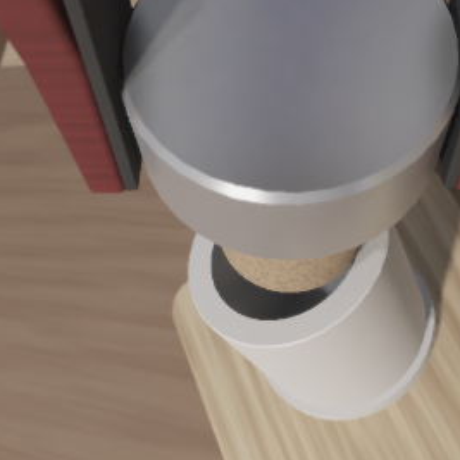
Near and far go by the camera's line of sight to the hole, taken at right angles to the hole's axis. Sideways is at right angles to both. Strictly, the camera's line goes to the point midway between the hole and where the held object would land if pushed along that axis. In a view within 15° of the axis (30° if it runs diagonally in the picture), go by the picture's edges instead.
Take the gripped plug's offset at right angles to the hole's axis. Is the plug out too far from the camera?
No
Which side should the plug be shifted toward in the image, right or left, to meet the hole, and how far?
Left, 3.6 mm
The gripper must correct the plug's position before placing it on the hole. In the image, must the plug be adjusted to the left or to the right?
To the left
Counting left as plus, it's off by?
-3.6 mm
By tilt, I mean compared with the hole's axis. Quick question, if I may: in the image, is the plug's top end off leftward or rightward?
It is off 17° rightward.
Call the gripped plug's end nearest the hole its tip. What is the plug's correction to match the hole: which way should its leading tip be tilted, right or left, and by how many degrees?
Right, 17 degrees
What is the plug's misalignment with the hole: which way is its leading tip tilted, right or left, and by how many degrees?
Left, 17 degrees
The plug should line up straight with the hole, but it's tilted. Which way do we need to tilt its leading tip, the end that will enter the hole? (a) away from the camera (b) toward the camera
b
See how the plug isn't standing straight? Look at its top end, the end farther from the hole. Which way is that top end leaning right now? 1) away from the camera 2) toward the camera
2
